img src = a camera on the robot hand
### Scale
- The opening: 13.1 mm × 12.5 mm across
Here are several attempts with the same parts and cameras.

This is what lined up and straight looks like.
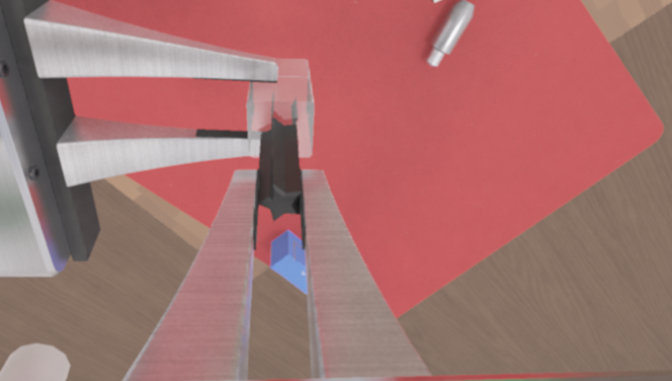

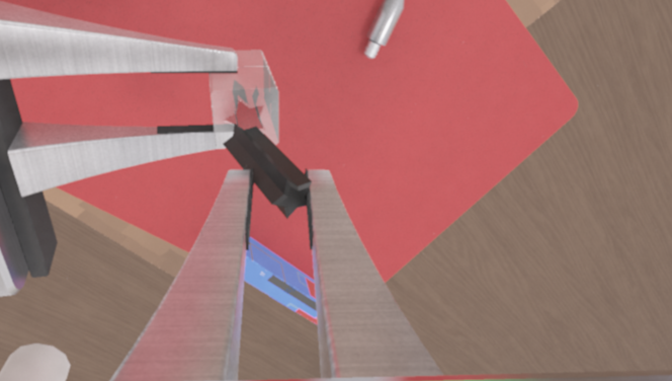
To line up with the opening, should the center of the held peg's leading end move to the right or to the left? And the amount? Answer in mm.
right, 3.1 mm
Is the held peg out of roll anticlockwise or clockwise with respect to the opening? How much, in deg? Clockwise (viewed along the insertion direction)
0 deg
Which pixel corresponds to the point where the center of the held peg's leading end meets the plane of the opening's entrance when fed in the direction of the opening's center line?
(238, 129)
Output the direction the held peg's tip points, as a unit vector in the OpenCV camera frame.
[-0.47, -0.51, 0.72]

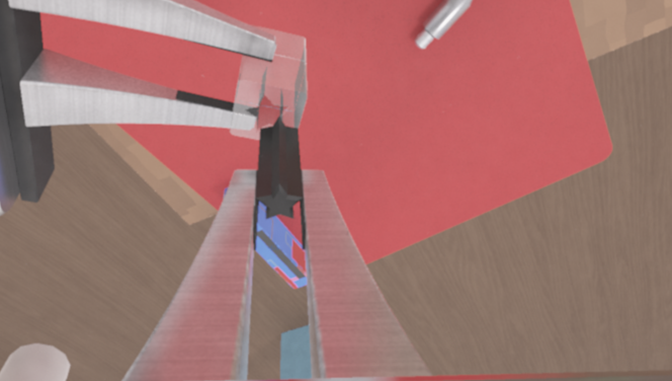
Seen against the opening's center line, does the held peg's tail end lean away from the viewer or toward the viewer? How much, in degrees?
toward, 7 deg
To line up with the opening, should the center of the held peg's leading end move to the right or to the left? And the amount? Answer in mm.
left, 4.1 mm
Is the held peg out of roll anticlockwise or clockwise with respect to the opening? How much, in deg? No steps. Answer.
clockwise, 6 deg
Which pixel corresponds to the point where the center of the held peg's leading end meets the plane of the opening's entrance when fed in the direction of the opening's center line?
(279, 131)
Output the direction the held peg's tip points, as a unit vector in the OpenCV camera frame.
[-0.05, -0.60, 0.80]

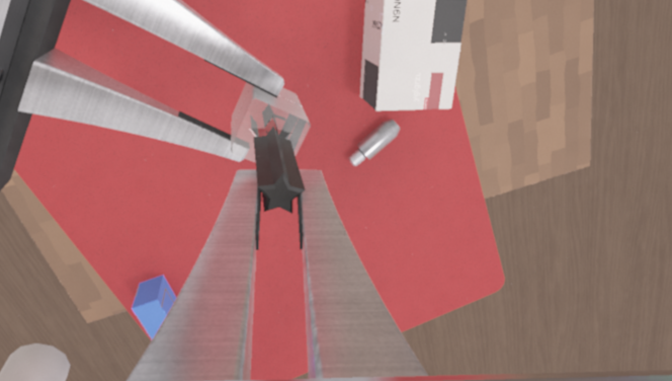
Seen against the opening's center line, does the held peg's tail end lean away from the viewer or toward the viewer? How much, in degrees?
0 deg
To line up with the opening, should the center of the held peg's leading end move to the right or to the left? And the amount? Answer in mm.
right, 0.1 mm
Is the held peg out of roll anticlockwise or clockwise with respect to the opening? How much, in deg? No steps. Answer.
0 deg
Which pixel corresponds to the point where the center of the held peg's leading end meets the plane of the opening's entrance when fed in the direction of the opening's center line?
(270, 137)
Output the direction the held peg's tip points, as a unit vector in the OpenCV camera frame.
[-0.13, -0.46, 0.88]

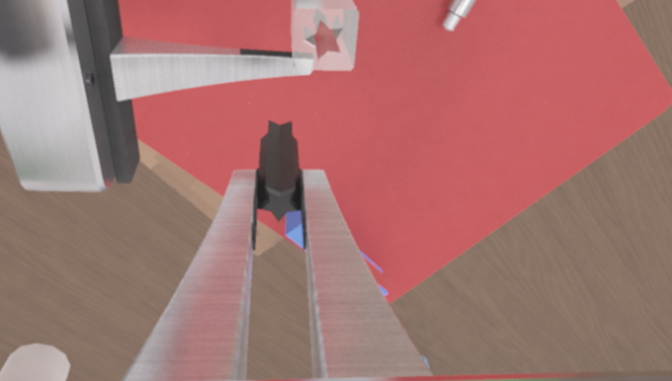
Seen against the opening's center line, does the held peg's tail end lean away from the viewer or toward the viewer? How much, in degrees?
0 deg
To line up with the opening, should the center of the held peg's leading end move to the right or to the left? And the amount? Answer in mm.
right, 18.2 mm
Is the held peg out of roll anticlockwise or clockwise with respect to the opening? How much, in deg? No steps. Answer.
anticlockwise, 15 deg
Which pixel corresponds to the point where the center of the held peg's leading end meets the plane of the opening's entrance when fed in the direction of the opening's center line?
(279, 100)
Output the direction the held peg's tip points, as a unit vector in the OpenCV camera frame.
[-0.05, -0.60, 0.80]

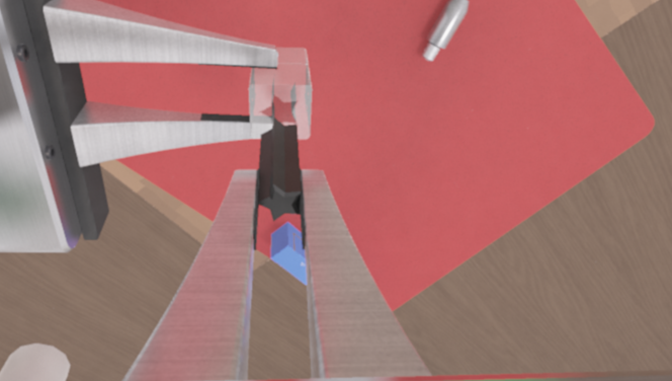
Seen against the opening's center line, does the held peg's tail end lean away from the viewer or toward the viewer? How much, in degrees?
0 deg
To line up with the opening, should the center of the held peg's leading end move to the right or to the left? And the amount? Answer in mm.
left, 0.1 mm
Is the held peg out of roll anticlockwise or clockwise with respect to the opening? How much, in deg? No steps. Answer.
0 deg
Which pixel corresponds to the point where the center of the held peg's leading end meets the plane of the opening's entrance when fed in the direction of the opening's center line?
(280, 113)
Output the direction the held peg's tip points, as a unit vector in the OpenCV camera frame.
[-0.04, -0.59, 0.80]

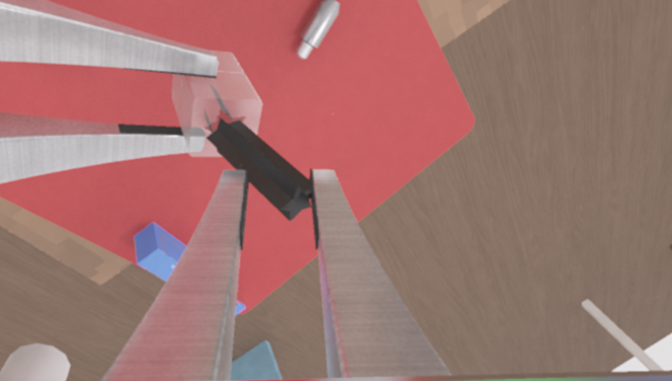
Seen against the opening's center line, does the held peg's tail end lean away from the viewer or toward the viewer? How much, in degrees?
away, 10 deg
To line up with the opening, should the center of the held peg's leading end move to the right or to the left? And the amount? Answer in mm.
right, 1.2 mm
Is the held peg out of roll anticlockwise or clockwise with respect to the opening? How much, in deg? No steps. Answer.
anticlockwise, 2 deg
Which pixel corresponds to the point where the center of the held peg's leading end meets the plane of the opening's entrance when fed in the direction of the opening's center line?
(220, 127)
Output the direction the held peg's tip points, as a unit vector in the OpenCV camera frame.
[-0.64, -0.57, 0.52]

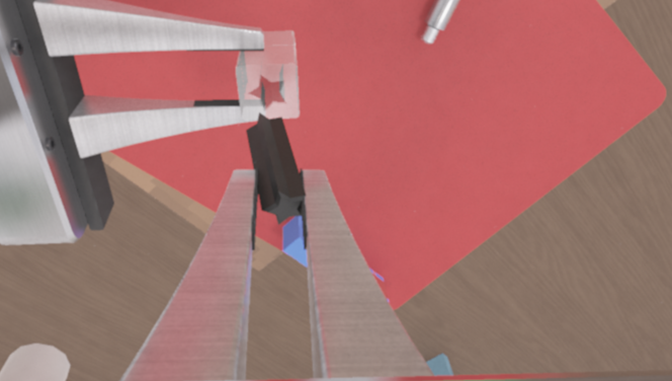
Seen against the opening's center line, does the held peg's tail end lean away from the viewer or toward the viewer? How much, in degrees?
away, 6 deg
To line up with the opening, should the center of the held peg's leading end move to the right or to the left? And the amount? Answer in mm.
right, 0.4 mm
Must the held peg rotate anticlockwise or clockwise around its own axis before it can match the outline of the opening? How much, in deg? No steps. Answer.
anticlockwise, 3 deg
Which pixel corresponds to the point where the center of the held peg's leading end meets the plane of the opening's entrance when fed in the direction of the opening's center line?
(267, 97)
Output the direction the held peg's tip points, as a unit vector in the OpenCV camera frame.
[-0.20, -0.67, 0.71]
